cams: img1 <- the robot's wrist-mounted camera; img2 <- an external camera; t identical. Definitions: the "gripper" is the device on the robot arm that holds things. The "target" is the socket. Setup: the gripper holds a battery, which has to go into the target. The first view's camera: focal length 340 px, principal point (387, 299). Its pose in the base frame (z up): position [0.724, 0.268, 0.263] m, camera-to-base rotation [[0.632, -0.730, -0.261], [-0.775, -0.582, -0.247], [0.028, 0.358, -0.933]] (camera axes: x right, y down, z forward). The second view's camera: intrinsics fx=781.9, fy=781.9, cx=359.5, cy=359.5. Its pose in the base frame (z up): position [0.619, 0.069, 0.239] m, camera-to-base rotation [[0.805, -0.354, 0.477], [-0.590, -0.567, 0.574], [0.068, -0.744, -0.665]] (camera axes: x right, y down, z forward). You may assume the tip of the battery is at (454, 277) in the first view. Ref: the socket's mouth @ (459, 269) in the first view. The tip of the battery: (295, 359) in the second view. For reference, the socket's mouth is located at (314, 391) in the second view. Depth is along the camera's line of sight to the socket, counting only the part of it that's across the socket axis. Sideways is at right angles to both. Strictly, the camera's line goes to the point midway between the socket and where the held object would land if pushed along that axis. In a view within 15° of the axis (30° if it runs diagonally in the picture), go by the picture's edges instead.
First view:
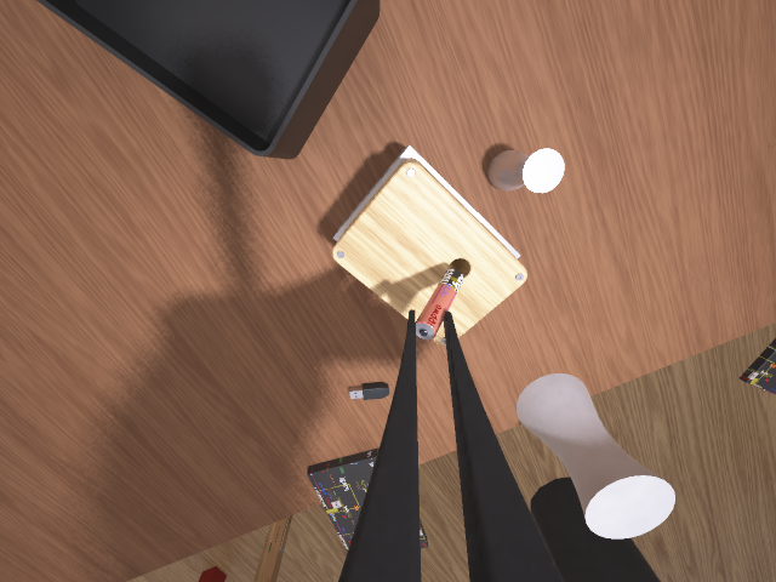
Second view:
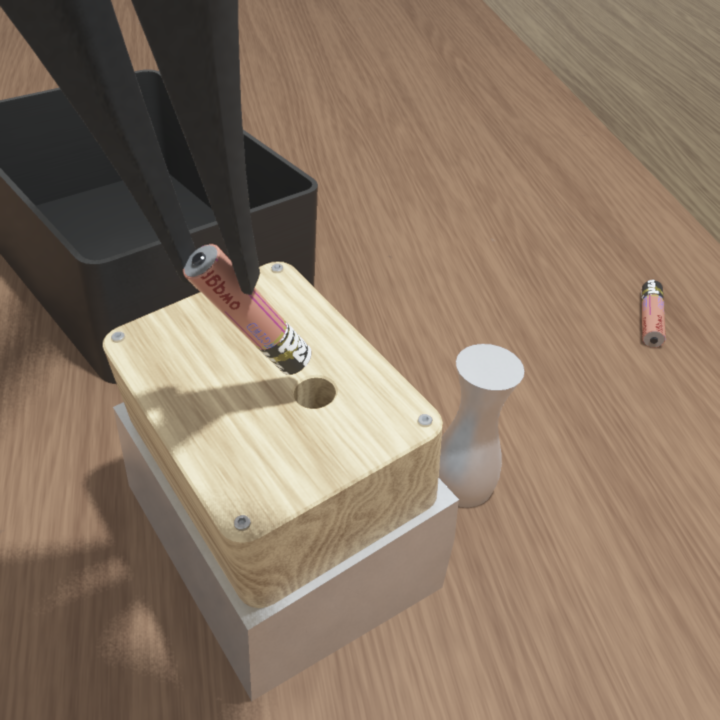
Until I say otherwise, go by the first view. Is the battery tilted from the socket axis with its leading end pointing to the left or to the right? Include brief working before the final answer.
Leading end at (454, 277)
30 mm back along its center line: (434, 312)
If it were straight, that would be at (462, 302)
The difference has a component of 29.5 px to the left
At about 2.23 px/mm, that's 29.5 / 2.23 = 13.2 mm
Its tail end leans asin(13.2 / 30) = 26° that way, so its leading end points to the right
Answer: Right
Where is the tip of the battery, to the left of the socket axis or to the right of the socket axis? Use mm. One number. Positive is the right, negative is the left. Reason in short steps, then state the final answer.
Leading end at (454, 277), socket at (459, 269)
Gap along the axis ≈ 12.0 mm
Pushed straight in, it lands at (451, 269)
Its miss has a component of 7.8 px to the left
Scale that way ≈ 1.84 px/mm
Offset = 7.8 / 1.84 = 4.2 mm
Answer: -4.2
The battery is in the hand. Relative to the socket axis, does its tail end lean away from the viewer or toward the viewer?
Away
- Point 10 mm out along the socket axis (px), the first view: (462, 276)
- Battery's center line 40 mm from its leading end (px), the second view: (210, 271)
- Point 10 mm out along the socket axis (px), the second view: (312, 367)
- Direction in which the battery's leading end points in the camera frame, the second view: [0.46, 0.53, 0.71]
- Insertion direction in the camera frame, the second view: [0.03, 0.70, 0.71]
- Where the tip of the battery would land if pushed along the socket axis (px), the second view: (299, 388)
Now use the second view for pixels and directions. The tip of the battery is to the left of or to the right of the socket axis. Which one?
Left
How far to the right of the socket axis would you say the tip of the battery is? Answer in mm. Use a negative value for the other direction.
-4.2
